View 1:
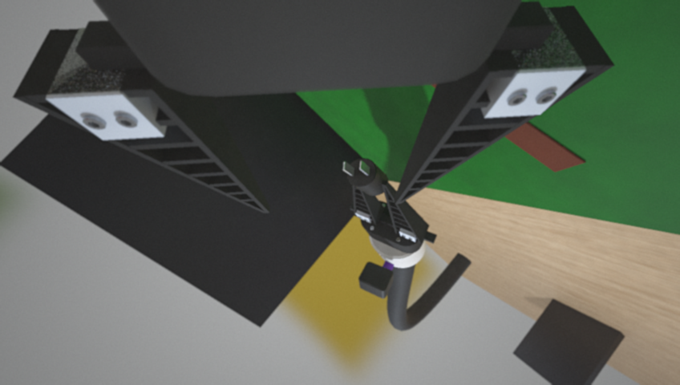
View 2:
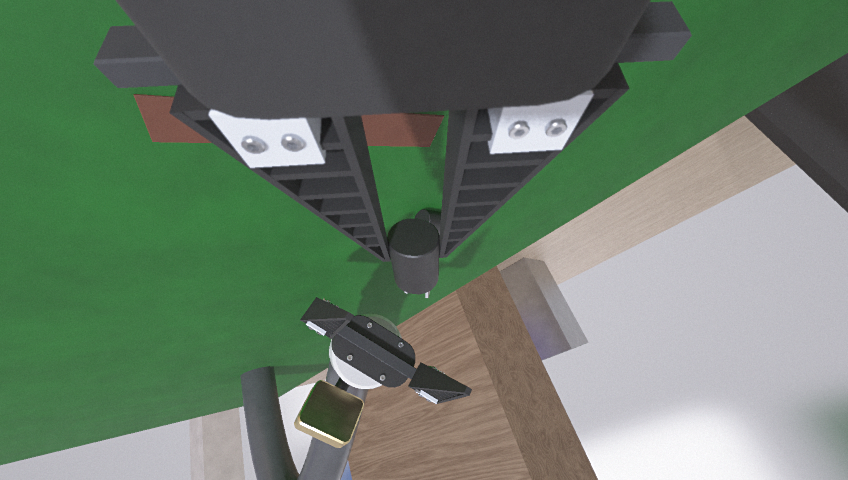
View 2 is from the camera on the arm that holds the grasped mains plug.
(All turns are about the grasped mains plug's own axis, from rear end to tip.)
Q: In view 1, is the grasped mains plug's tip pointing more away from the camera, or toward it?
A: Toward
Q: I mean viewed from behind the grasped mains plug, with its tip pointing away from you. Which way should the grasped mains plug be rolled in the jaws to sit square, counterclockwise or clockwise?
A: Counterclockwise
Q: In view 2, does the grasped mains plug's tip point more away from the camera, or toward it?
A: Away
